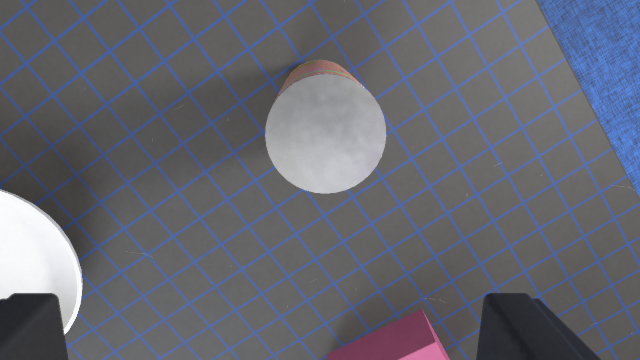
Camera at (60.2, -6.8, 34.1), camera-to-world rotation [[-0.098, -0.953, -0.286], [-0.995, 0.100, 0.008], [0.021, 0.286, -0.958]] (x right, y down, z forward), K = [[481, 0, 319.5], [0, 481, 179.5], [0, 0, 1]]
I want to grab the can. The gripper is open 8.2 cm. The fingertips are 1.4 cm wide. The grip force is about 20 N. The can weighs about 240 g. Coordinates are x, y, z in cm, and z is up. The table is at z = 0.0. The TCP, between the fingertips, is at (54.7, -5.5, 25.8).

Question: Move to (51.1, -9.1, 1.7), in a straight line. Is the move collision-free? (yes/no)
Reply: no

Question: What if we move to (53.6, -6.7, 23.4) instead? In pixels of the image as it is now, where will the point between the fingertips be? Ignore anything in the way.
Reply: (332, 309)

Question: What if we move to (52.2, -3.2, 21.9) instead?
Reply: (214, 333)
